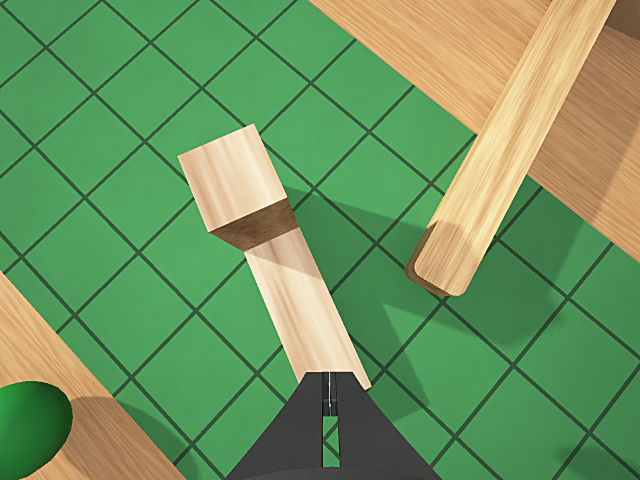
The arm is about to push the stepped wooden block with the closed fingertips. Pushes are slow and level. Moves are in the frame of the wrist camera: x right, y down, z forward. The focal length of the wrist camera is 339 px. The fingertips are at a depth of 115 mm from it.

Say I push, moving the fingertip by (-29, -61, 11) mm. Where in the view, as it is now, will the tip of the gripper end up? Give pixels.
(251, 202)

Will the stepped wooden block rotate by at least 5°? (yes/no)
no
